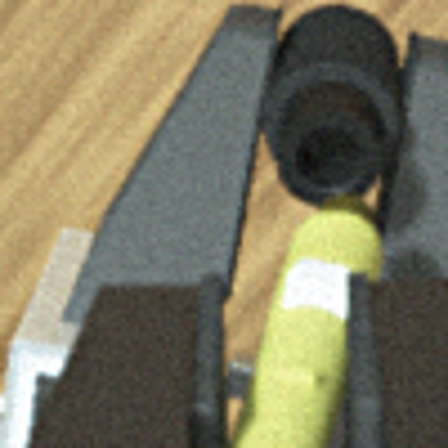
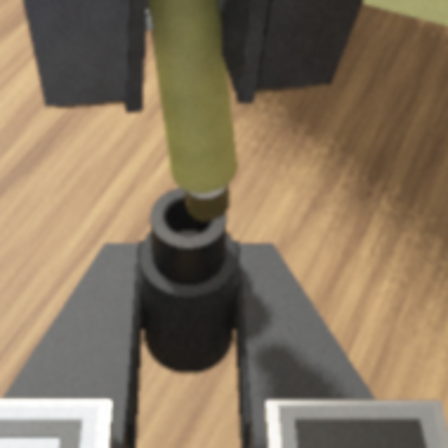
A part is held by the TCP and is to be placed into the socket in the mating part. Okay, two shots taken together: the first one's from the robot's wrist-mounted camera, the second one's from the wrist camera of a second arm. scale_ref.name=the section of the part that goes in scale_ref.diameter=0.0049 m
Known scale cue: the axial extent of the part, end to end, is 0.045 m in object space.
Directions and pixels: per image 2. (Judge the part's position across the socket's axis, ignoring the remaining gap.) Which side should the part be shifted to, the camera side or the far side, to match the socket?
The far side, 2.7 mm.
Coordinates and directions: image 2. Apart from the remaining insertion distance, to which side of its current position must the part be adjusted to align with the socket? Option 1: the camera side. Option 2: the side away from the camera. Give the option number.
2
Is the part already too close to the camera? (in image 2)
Yes
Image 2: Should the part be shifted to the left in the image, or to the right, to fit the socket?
It should be shifted to the left.
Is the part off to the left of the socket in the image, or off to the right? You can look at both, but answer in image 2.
It's off to the right.
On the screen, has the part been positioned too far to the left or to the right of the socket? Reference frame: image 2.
It has been positioned too far to the right.
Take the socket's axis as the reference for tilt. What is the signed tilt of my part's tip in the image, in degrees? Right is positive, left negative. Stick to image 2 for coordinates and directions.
6°
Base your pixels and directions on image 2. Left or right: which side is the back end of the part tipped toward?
Left
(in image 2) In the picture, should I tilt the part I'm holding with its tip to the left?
Yes
